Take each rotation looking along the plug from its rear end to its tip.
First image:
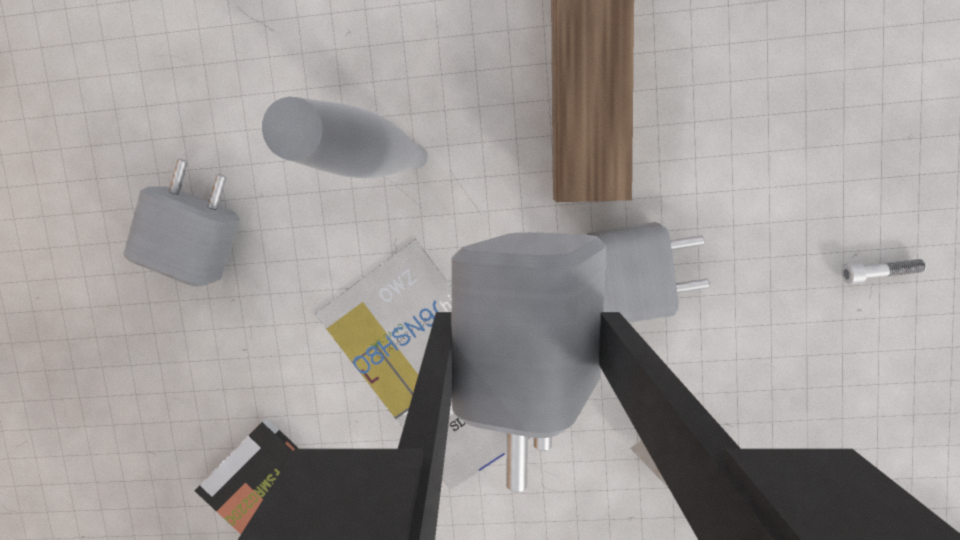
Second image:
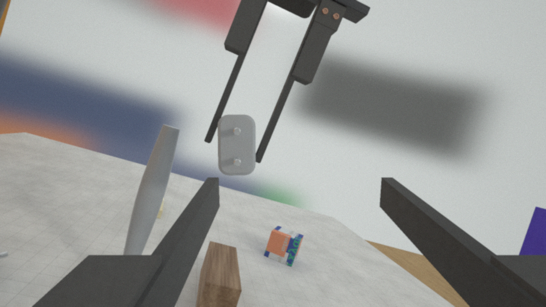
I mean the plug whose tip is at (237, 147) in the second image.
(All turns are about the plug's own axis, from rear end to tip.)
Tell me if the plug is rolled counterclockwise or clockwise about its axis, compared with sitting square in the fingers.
clockwise
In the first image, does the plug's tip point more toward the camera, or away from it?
away
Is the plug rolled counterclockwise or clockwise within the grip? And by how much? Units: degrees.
clockwise, 22.4°
